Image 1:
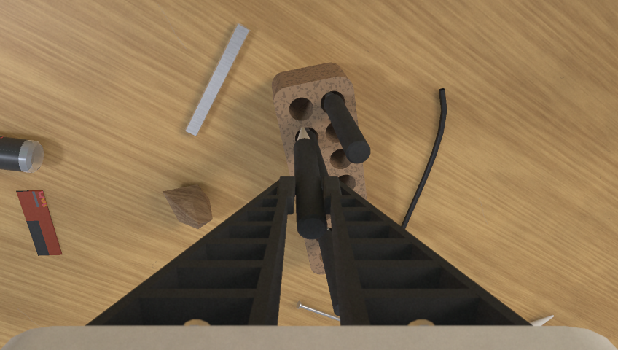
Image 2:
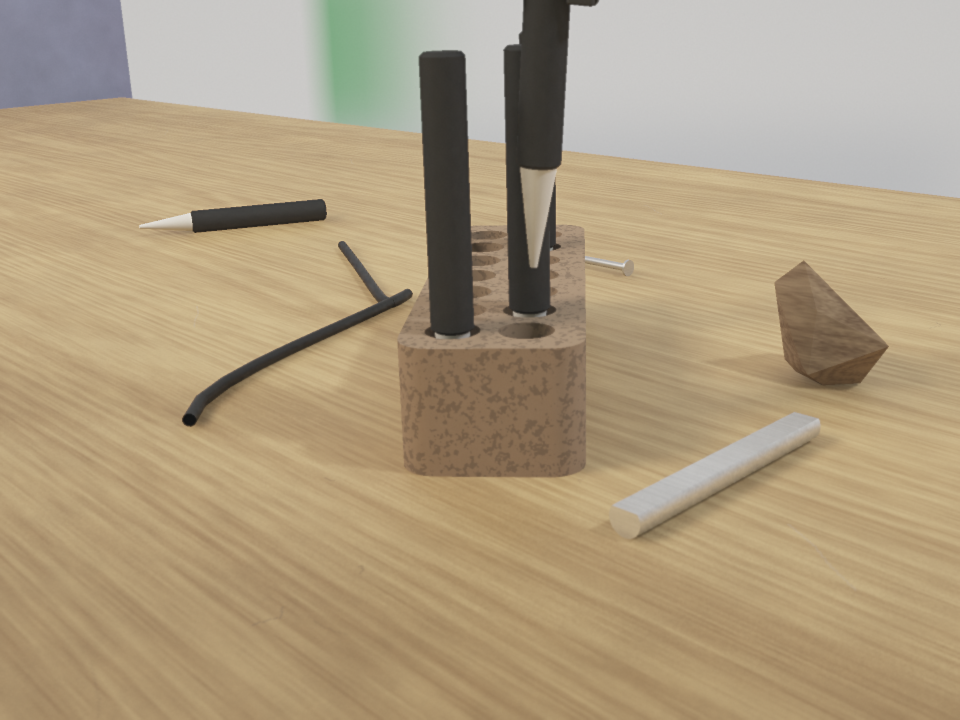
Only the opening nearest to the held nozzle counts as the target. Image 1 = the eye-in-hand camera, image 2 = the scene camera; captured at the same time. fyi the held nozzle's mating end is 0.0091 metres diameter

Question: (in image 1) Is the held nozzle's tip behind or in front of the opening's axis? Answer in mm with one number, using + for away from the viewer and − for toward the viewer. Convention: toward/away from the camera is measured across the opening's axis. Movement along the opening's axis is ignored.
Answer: 5.3

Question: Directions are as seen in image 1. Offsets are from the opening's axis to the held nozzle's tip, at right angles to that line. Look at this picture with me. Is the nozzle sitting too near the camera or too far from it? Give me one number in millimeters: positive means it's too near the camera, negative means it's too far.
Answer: -5.3 mm

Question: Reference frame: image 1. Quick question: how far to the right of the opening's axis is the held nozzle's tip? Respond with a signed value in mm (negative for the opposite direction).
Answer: -2.2

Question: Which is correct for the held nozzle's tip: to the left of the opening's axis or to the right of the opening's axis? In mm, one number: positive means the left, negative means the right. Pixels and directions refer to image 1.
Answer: 2.2

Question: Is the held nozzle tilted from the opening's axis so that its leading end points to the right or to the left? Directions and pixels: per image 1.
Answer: right
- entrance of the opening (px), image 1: (301, 109)
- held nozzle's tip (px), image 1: (302, 128)
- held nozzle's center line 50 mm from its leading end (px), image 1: (306, 170)
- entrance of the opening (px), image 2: (526, 330)
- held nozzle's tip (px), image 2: (533, 266)
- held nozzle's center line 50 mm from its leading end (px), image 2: (543, 62)
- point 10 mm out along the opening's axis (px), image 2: (525, 292)
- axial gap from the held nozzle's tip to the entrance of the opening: 15.2 mm
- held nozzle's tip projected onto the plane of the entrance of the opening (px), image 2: (534, 324)
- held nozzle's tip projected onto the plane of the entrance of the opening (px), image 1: (300, 118)
